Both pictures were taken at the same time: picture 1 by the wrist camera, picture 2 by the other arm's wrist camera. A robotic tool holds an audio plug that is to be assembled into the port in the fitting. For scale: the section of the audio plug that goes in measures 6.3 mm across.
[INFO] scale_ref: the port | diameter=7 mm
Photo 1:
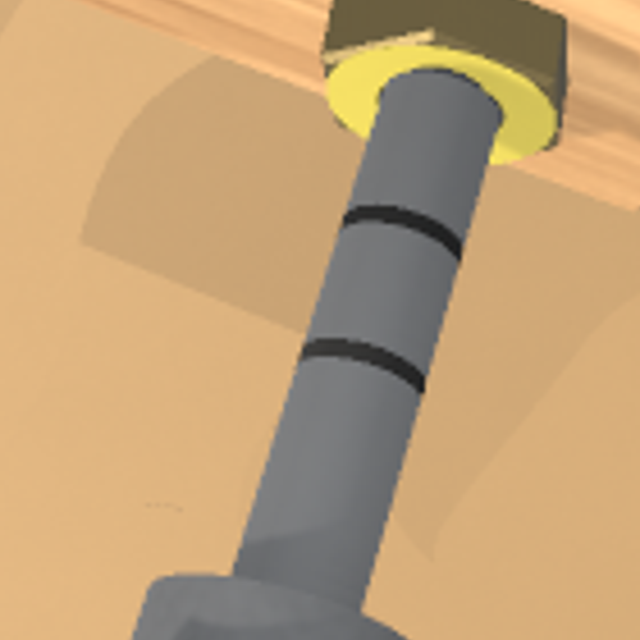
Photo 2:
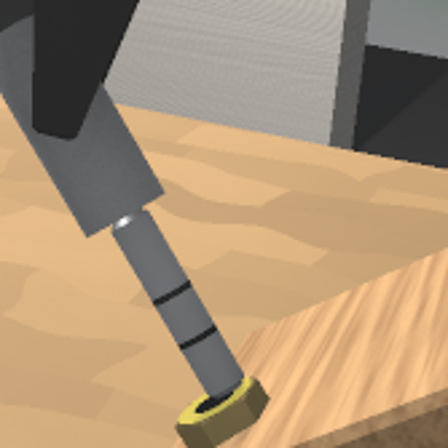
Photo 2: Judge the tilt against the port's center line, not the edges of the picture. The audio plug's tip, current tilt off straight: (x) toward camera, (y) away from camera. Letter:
x
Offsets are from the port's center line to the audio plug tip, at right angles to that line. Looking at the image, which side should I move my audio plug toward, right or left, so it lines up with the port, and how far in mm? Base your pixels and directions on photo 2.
Left, 2.7 mm
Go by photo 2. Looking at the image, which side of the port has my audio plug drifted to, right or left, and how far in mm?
Right, 2.7 mm
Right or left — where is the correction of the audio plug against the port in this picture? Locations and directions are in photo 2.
Left
